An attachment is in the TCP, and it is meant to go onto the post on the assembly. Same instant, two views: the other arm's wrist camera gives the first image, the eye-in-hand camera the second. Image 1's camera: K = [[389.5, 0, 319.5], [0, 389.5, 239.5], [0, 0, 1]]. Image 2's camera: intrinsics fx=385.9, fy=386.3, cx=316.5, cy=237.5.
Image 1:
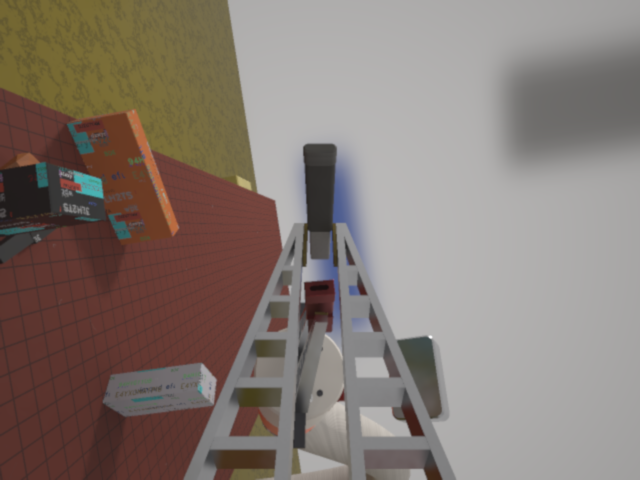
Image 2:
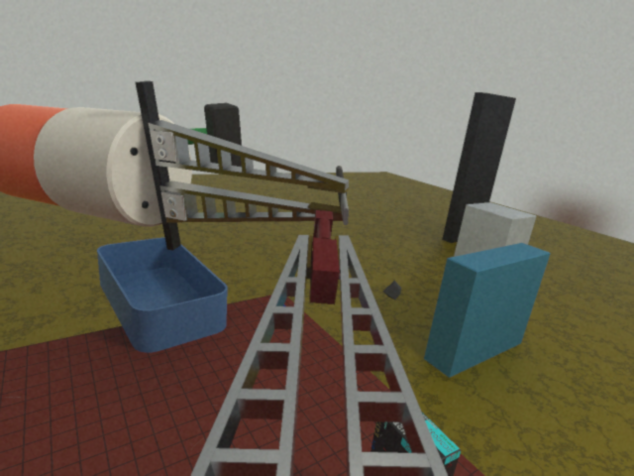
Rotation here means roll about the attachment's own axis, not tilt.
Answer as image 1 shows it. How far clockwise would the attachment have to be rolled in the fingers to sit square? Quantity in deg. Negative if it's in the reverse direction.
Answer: 5
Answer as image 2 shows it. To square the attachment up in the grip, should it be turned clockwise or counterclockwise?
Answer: counterclockwise
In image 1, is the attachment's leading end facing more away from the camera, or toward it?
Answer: toward
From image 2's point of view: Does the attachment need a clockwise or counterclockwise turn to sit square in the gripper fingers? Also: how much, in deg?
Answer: counterclockwise, 5 degrees
